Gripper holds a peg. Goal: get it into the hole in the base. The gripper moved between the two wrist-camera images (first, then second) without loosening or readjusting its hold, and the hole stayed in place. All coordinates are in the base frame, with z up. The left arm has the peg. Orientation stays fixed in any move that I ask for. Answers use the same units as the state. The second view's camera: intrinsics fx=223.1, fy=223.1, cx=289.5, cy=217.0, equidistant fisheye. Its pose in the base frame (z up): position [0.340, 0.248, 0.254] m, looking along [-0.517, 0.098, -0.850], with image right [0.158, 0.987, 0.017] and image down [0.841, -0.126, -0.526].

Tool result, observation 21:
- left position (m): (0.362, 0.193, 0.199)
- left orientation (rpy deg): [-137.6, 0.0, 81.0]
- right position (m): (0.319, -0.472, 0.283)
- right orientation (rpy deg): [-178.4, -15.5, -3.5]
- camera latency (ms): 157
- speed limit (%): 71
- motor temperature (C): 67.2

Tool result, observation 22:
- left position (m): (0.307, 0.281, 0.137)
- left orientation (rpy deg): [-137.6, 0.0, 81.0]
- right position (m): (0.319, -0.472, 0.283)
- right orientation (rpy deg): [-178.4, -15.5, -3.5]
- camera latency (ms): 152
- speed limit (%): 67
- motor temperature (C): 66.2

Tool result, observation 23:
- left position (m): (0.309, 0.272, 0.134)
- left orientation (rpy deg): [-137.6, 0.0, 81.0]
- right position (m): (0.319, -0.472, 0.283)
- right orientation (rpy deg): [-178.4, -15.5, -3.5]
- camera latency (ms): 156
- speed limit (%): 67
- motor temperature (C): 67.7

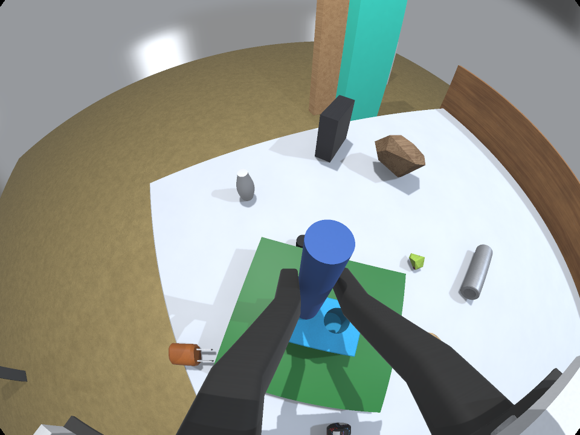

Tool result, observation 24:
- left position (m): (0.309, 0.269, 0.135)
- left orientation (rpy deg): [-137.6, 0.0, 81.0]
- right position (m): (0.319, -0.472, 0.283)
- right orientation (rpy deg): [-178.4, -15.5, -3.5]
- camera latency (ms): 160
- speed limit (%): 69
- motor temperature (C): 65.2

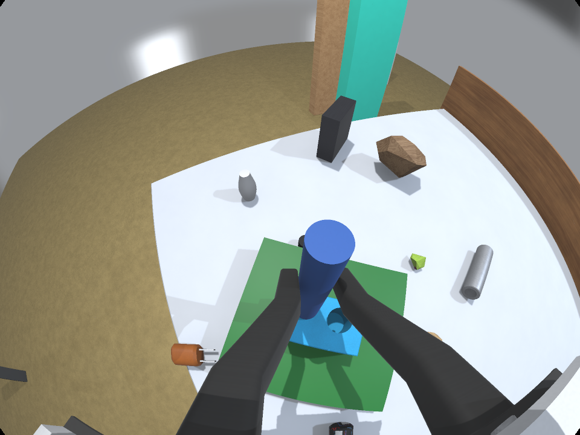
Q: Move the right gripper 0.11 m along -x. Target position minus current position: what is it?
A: (-0.110, 0.000, 0.000)
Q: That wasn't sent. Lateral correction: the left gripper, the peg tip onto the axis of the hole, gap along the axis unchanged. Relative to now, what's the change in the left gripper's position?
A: (0.015, 0.025, 0.000)
